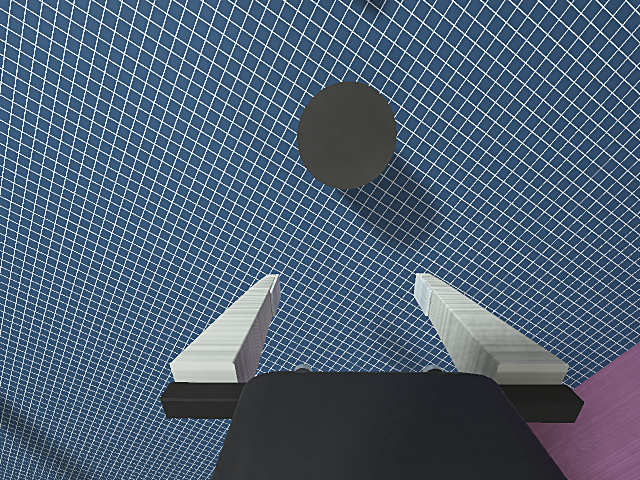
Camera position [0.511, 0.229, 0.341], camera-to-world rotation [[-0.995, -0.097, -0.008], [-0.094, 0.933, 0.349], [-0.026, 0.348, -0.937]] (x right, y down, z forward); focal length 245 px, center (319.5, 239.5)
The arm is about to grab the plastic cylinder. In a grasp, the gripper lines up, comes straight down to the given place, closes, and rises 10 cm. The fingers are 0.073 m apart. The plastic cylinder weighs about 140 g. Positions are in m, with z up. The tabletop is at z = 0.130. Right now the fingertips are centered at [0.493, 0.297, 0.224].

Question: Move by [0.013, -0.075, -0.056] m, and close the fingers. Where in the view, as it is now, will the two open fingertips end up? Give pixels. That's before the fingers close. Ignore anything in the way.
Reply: [280, 140] and [392, 137]

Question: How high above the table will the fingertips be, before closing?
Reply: 0.039 m

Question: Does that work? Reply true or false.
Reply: true

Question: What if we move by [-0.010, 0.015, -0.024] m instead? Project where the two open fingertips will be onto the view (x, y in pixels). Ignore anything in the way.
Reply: [300, 287] and [411, 286]

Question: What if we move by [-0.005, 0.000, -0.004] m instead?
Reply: [289, 282] and [420, 281]

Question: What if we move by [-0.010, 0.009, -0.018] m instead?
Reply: [301, 283] and [418, 282]
